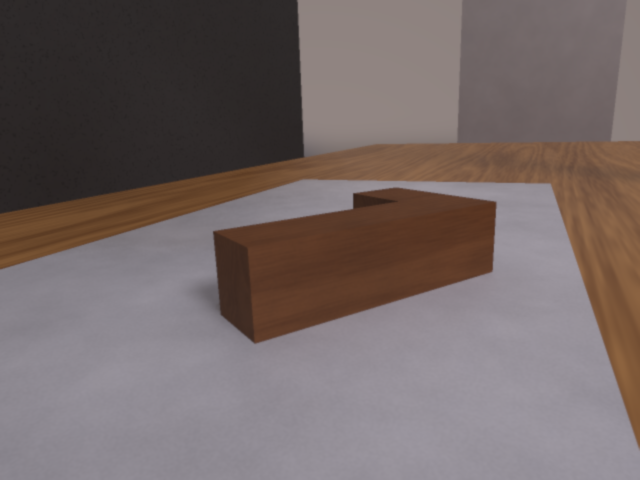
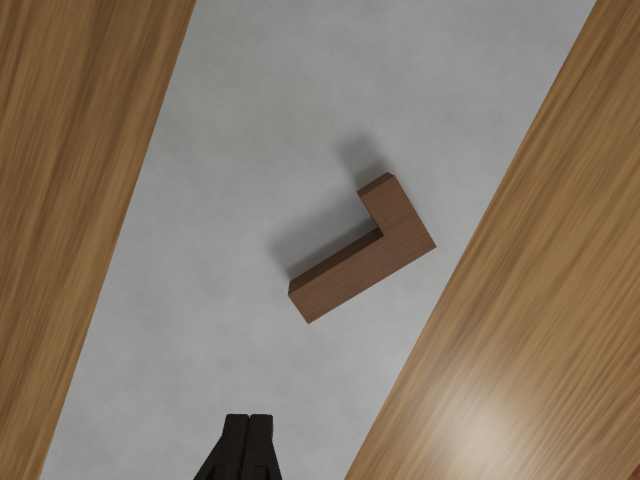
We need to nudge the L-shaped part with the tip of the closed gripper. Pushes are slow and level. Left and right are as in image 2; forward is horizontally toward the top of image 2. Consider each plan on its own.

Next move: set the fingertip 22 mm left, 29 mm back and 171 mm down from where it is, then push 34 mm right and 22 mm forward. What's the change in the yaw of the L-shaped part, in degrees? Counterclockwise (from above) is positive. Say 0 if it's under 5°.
0

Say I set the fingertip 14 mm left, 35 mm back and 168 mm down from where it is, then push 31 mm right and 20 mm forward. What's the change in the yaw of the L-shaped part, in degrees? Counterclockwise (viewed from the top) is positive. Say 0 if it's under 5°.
0

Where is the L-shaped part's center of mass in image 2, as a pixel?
(365, 251)

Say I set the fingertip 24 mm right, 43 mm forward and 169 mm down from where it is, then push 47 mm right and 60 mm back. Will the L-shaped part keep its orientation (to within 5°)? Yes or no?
No

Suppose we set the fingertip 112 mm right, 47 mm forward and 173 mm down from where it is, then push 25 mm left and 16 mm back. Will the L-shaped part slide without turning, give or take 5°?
Yes.

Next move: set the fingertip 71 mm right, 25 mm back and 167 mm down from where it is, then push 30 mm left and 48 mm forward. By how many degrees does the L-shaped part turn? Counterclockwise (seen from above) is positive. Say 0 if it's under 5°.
-39

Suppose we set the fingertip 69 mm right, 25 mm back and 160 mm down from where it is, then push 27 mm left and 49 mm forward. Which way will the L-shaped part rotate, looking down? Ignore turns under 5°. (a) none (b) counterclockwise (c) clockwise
c

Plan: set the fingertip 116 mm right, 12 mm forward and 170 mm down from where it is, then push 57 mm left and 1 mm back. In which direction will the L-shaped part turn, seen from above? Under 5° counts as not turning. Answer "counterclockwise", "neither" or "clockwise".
counterclockwise

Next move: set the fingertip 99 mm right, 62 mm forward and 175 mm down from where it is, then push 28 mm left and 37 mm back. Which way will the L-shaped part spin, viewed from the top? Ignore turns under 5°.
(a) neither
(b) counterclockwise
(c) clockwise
a

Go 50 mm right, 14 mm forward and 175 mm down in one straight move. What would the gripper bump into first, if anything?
The L-shaped part

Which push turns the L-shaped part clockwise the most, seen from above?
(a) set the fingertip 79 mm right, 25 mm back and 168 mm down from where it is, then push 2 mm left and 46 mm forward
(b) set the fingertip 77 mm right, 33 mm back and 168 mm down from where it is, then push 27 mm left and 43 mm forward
(b)

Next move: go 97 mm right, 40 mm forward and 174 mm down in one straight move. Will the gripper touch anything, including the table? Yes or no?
Yes

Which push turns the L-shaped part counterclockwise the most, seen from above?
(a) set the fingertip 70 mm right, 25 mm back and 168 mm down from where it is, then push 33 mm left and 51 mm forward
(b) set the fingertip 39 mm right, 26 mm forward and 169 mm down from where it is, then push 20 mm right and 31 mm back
(b)
